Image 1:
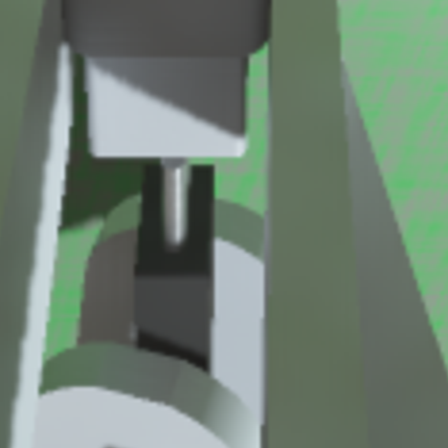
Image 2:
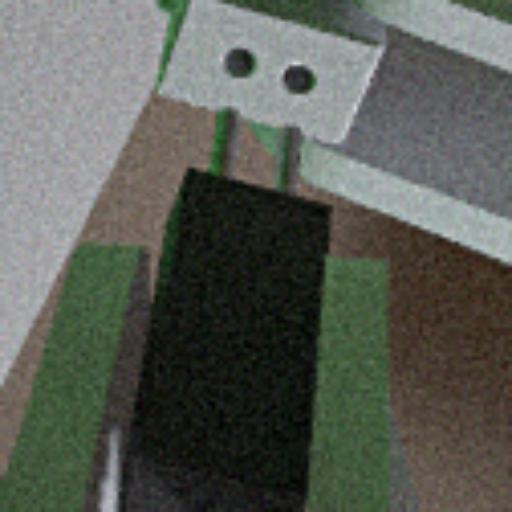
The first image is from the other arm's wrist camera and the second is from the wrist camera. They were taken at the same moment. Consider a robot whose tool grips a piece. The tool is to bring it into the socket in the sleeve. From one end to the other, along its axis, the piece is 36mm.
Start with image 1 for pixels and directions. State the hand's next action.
It's lined up and straight, so push it straight in.

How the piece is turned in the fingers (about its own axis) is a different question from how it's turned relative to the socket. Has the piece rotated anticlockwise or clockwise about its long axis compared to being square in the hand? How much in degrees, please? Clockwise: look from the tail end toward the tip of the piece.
15.4° clockwise

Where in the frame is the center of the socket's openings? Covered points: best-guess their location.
(174, 74)

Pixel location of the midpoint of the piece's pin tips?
(175, 134)

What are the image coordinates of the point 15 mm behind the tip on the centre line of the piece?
(176, 257)

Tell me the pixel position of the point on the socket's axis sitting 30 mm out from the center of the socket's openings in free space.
(175, 320)

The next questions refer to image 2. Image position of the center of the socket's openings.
(268, 71)

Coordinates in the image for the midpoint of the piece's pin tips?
(259, 125)

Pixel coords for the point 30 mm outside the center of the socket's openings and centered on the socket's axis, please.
(232, 347)

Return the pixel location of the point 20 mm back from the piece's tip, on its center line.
(236, 313)

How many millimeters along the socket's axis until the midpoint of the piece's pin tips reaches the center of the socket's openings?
7 mm

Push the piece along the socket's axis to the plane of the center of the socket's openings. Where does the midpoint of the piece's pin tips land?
(266, 71)

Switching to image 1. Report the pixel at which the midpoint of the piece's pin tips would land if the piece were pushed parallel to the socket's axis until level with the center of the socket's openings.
(175, 73)
